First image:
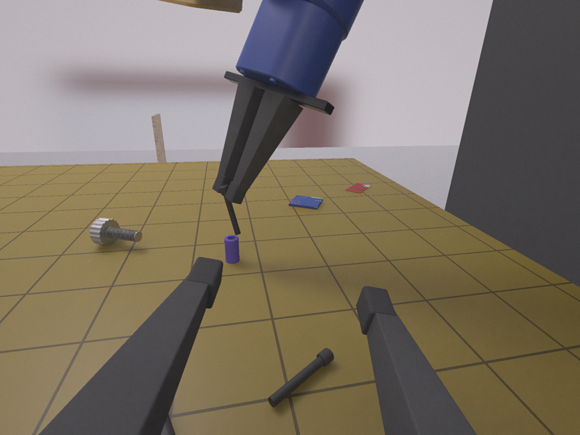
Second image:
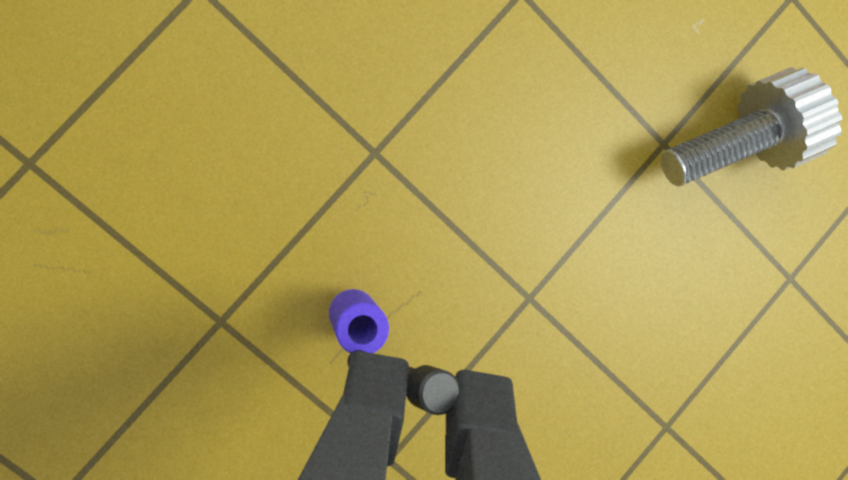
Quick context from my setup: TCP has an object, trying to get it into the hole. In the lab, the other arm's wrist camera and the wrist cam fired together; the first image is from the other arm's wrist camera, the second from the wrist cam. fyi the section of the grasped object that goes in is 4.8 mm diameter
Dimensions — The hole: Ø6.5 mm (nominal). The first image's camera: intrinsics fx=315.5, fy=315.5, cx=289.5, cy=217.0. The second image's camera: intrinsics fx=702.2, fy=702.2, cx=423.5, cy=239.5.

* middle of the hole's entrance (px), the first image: (231, 237)
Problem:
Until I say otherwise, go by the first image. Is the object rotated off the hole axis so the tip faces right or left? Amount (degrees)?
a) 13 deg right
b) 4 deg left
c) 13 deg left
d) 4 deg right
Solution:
a
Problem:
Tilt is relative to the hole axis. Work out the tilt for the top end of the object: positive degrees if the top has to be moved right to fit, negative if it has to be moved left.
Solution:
+13°
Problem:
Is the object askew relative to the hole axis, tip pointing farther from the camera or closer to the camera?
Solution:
closer
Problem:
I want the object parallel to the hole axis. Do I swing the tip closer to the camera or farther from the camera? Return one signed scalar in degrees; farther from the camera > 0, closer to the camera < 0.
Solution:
5
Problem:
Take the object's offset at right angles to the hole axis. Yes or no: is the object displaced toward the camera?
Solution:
No
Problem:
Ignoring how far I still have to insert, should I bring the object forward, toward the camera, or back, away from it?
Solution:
I should bring it forward.
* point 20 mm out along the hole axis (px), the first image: (230, 215)
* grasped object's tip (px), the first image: (237, 233)
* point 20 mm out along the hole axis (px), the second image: (375, 351)
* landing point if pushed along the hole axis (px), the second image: (357, 359)
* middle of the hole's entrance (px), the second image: (362, 329)
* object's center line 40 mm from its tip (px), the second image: (436, 391)
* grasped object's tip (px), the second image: (357, 361)
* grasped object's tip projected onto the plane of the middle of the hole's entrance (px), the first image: (238, 235)
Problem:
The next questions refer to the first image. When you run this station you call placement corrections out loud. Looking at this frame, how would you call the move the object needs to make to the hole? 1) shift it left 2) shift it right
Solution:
1
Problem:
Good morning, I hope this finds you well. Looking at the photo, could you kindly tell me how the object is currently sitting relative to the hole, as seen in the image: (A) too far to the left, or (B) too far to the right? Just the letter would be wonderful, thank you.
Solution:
B
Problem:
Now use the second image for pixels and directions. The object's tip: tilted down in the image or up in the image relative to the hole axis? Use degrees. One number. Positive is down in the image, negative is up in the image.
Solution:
6
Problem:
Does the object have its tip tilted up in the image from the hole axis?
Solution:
no
